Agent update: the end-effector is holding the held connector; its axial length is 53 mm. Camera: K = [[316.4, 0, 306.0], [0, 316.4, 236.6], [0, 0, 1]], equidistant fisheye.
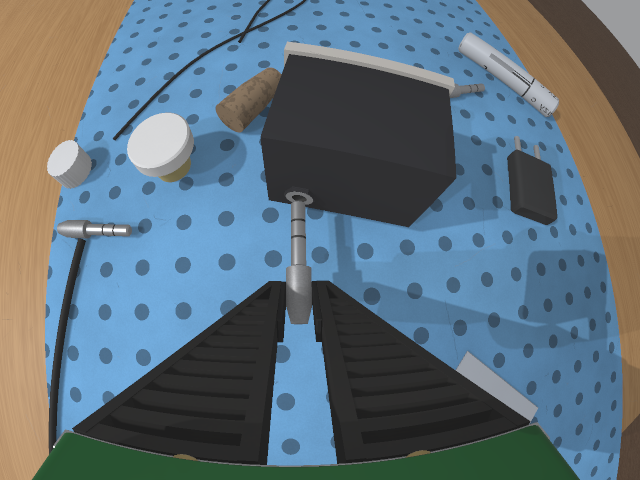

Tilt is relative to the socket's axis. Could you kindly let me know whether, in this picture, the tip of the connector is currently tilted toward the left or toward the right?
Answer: The tip is tilted toward the left.

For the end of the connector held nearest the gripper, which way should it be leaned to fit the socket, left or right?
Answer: left

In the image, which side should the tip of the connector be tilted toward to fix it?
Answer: Right

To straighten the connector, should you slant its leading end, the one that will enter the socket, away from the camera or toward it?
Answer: toward
